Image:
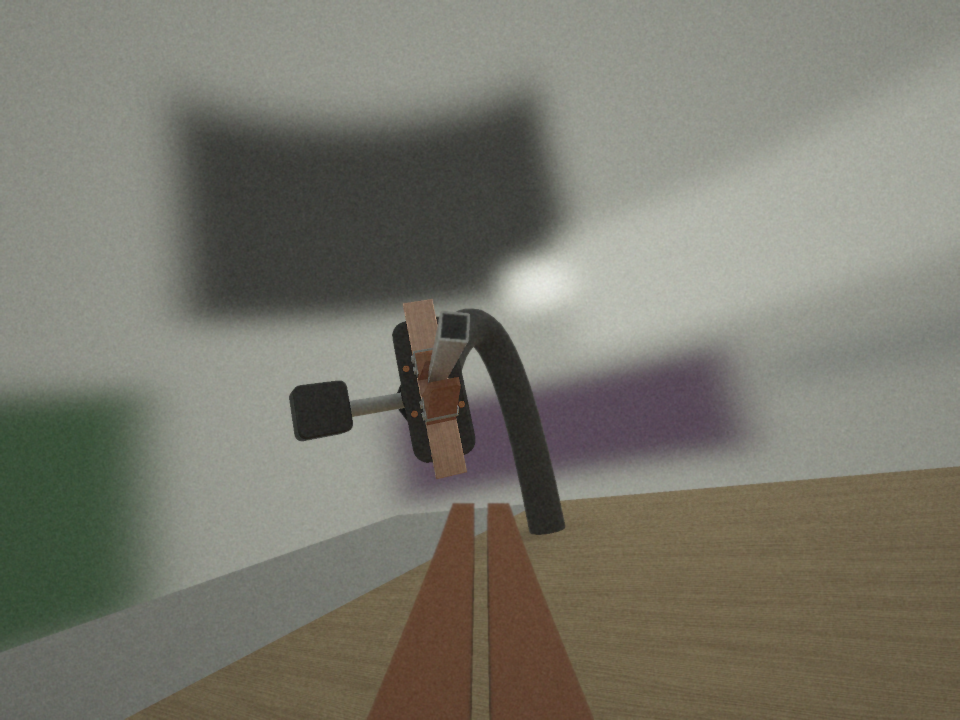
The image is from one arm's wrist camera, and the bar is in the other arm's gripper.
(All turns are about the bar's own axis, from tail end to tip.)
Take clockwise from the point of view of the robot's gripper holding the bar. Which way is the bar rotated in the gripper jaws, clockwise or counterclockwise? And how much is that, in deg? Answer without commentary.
Counterclockwise, 16°
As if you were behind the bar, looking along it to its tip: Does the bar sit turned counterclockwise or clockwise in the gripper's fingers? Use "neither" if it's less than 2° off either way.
Counterclockwise
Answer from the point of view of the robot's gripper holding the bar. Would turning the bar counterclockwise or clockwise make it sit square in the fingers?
Clockwise
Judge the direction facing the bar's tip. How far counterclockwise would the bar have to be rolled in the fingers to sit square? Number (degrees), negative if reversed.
16
